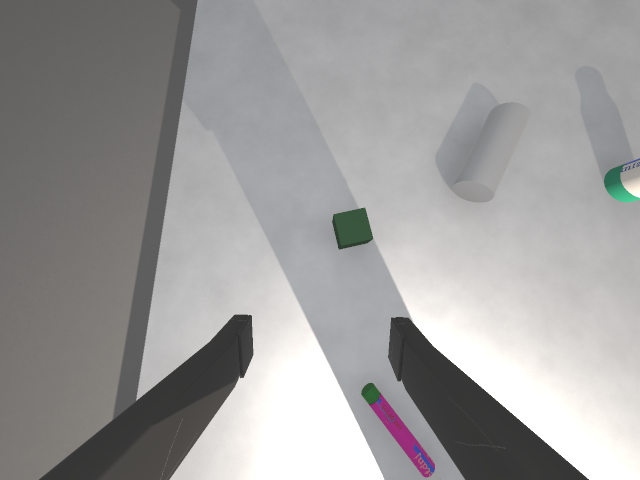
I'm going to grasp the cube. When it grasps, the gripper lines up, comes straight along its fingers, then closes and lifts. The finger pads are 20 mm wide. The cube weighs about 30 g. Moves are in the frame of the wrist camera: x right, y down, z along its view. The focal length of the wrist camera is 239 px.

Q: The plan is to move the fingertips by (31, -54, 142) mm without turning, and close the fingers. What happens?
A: It's held firmly, and lifts cleanly.

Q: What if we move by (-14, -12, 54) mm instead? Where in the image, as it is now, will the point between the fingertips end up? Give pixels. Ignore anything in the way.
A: (300, 285)

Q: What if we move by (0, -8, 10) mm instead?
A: (320, 311)

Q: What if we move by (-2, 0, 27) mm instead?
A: (317, 316)

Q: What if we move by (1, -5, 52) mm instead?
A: (322, 298)

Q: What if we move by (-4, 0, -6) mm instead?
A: (312, 341)

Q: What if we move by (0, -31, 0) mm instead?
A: (320, 268)

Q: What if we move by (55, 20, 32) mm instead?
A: (414, 347)

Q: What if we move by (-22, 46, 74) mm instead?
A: (292, 357)
